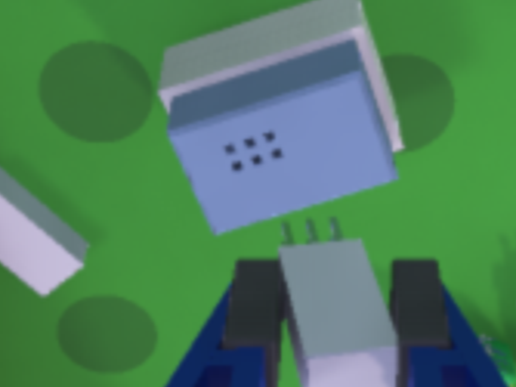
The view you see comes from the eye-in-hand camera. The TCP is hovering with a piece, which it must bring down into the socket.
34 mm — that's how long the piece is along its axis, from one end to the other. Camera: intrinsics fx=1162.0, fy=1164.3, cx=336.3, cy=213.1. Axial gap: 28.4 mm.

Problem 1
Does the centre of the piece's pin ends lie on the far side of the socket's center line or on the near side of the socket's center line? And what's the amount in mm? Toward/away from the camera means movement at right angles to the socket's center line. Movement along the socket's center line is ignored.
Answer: 2.4 mm to the near side
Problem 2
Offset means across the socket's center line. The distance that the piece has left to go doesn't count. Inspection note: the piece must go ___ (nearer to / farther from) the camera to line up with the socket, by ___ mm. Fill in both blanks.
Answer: Farther from, 2.4 mm
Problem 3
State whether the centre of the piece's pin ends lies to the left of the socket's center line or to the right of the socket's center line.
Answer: right
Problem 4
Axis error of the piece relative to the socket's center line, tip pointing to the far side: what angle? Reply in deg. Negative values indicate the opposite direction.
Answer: 2
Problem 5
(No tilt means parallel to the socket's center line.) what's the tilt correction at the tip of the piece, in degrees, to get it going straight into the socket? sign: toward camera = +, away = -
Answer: +2°
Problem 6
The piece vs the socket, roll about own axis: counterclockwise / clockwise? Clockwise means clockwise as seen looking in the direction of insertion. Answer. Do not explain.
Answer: clockwise
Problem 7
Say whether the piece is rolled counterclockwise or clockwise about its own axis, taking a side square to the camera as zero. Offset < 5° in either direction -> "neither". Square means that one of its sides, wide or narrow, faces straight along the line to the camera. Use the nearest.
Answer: clockwise
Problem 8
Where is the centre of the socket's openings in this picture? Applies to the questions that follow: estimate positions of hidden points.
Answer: (253, 151)
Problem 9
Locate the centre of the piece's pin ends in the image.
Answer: (309, 232)
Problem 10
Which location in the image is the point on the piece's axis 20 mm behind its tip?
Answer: (332, 311)
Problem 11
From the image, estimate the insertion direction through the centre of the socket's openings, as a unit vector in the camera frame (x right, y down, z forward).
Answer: [-0.05, -0.54, 0.84]
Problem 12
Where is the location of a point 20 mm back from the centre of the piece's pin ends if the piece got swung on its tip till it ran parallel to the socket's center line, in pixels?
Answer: (314, 316)
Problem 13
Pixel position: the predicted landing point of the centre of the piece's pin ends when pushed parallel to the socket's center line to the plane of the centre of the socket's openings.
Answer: (303, 138)
